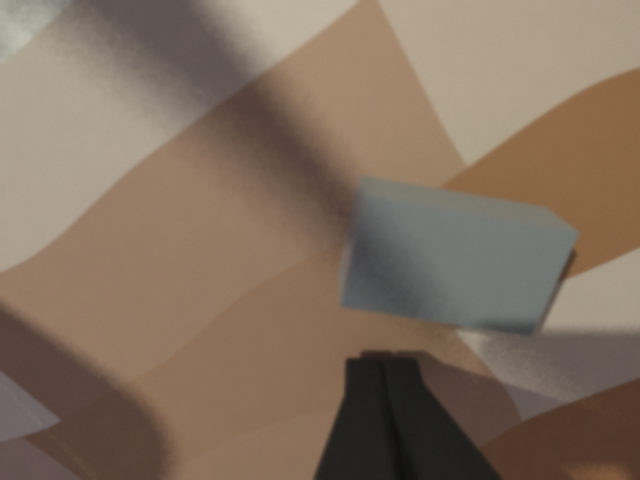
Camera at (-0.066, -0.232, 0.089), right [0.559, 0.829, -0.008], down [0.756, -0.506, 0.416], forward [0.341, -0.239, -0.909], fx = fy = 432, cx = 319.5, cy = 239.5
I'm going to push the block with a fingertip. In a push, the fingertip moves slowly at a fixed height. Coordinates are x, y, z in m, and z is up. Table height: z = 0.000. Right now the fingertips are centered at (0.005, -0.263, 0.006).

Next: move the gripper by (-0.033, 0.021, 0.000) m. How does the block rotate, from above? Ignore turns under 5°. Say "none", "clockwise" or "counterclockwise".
clockwise

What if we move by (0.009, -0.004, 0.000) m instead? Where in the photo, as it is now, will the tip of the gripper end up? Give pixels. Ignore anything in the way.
(384, 412)

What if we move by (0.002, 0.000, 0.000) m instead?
(382, 386)

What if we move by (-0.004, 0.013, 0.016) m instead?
(436, 401)
